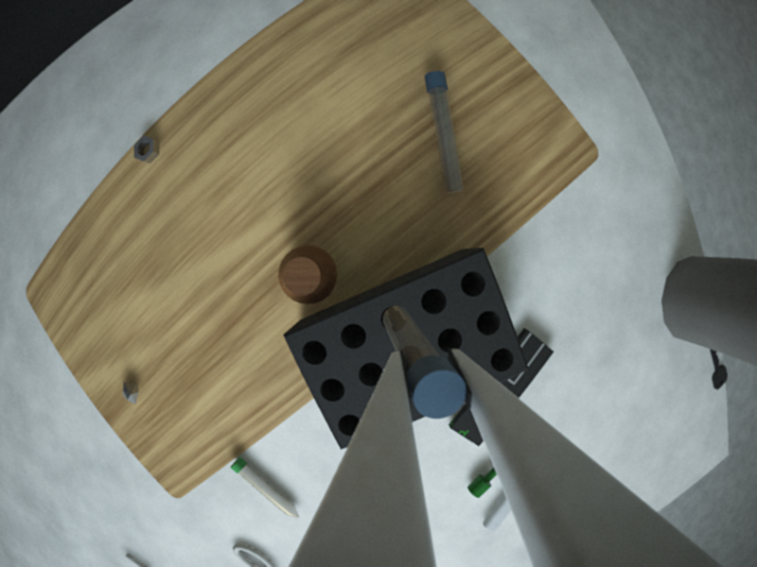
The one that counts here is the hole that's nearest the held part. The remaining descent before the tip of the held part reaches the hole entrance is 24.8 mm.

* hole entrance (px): (393, 319)
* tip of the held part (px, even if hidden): (395, 318)
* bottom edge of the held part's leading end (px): (395, 329)
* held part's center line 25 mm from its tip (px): (403, 331)
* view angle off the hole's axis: 10 degrees
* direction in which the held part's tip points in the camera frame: [-0.10, -0.17, 0.98]
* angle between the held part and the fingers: 6 degrees
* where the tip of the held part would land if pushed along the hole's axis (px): (393, 311)
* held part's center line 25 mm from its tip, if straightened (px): (398, 326)
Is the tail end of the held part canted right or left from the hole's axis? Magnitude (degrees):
right, 5 degrees
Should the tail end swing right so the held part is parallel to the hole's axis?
no
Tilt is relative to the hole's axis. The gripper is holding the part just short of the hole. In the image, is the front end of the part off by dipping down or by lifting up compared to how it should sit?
up
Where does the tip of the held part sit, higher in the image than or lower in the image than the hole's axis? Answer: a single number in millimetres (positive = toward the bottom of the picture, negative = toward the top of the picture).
-5
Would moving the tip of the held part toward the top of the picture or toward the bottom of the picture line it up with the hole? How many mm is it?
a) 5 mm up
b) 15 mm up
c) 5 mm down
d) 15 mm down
c
